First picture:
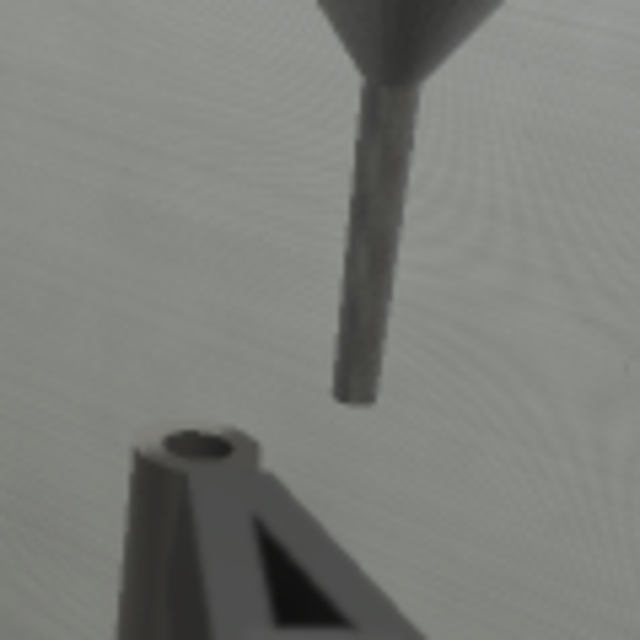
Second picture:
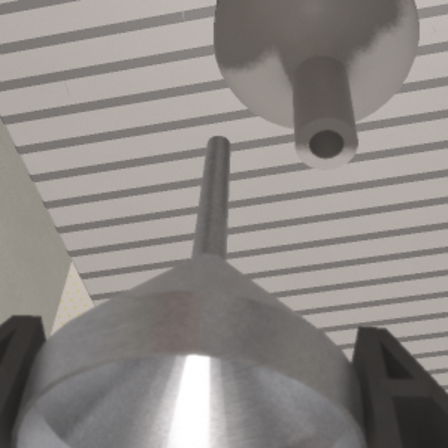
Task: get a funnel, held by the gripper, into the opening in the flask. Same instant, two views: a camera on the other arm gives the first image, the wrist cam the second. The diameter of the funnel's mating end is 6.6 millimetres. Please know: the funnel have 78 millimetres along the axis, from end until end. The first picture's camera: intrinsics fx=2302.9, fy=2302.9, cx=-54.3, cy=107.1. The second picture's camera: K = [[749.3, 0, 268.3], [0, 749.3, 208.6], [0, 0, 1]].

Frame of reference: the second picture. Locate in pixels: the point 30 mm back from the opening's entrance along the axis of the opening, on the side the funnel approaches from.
(335, 234)

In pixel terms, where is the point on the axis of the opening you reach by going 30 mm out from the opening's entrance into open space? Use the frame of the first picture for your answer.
(223, 187)

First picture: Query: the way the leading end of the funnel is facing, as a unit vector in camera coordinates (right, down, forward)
[-0.06, 0.96, 0.28]

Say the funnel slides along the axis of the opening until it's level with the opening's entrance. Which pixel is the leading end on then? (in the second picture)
(219, 142)

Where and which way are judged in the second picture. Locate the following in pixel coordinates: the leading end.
(218, 145)

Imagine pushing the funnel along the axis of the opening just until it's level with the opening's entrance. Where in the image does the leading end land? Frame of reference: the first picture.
(353, 404)

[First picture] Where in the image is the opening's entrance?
(197, 445)

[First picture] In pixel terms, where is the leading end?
(354, 397)

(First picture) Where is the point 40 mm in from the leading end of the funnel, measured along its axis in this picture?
(394, 64)

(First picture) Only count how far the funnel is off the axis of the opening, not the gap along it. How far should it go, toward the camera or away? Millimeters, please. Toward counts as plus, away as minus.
+17.1 mm

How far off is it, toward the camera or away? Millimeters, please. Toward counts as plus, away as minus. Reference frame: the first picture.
-17.1 mm

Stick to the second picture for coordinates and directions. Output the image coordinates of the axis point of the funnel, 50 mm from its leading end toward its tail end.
(204, 315)

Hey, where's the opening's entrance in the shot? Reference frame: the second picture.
(326, 144)

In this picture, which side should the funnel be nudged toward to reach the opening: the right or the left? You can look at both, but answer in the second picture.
It should be nudged toward the right.
